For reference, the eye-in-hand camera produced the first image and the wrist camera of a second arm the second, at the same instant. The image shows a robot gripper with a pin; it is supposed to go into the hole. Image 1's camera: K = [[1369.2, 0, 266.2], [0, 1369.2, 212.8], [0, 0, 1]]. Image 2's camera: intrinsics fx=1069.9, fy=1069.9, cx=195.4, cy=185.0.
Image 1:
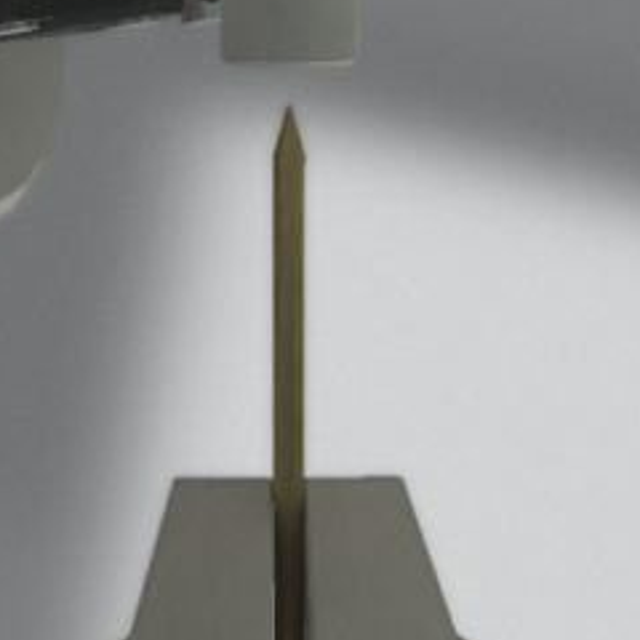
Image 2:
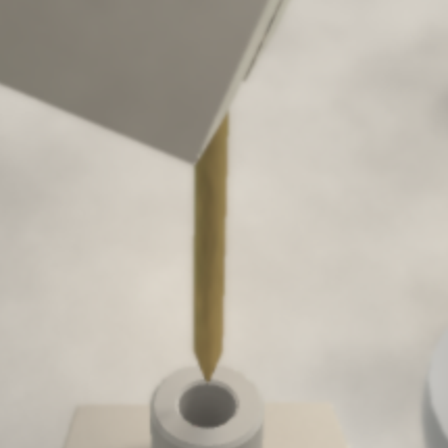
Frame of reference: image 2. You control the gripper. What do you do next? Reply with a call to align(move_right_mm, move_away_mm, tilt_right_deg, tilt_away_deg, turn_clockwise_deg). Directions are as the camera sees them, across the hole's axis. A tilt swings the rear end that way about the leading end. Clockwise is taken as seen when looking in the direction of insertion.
align(0.0, 0.0, 0, 0, 0)
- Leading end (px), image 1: [289, 103]
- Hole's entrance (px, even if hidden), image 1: [289, 64]
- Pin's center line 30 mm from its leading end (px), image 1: [288, 515]
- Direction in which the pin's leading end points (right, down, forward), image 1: [0.00, -0.99, -0.16]
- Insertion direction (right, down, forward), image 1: [0.00, -0.99, -0.16]
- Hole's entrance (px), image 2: [207, 403]
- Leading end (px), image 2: [207, 380]
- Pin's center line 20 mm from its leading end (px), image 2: [210, 182]
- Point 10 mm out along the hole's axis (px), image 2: [208, 315]
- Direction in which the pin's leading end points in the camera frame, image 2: [0.00, 0.79, 0.61]
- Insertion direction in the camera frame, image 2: [0.00, 0.79, 0.61]
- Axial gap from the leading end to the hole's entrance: 2.7 mm
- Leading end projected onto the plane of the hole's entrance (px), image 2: [207, 403]
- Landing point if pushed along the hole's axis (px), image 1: [289, 64]
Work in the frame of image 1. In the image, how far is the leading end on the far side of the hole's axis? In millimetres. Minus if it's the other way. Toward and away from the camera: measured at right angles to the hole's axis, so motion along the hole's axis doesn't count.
0.0
